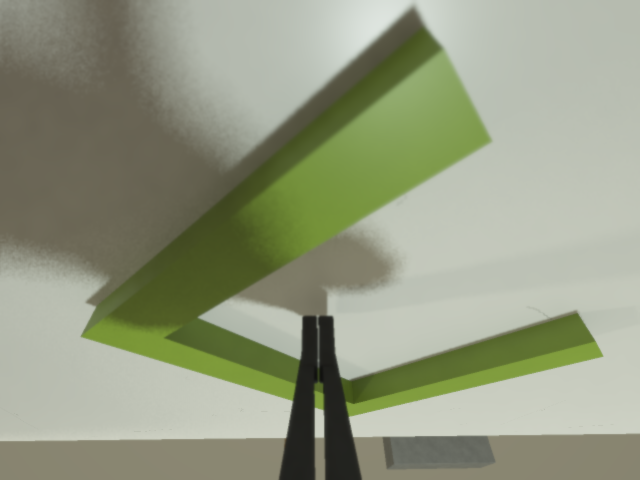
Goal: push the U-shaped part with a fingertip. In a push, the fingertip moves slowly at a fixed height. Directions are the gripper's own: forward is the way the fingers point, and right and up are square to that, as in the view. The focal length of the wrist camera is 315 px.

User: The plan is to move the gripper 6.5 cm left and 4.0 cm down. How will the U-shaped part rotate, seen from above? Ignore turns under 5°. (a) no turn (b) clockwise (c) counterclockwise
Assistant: c
